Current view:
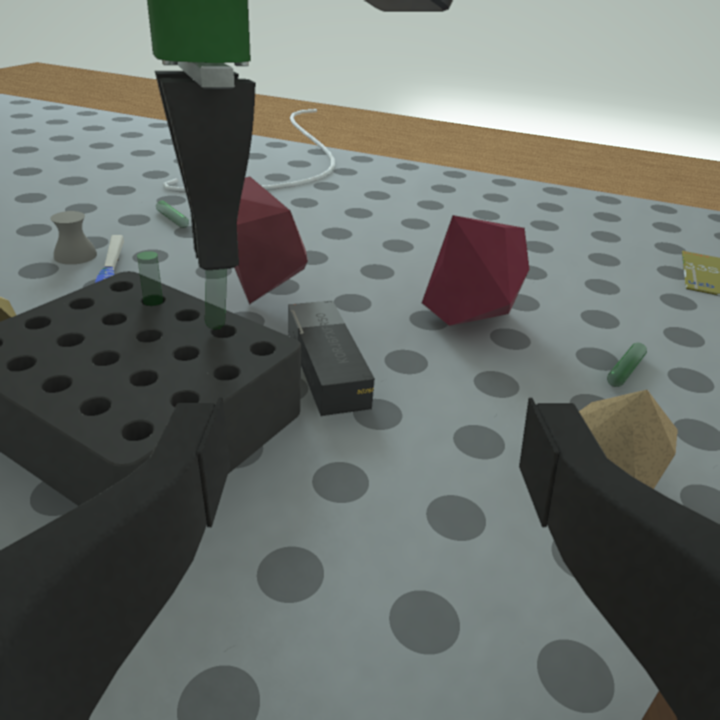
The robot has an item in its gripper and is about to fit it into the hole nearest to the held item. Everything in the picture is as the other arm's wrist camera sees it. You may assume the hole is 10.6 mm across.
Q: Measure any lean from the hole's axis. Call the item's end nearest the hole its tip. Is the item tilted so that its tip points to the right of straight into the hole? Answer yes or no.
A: no
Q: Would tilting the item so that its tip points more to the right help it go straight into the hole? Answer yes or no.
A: yes
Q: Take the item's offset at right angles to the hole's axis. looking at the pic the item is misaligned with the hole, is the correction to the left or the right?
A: to the right
